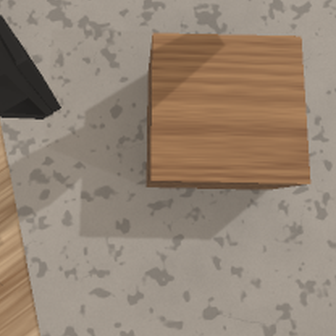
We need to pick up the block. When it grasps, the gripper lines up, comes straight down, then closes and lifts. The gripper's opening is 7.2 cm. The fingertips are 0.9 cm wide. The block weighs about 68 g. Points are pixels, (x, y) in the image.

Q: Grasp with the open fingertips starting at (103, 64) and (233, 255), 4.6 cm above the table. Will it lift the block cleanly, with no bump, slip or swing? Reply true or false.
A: false
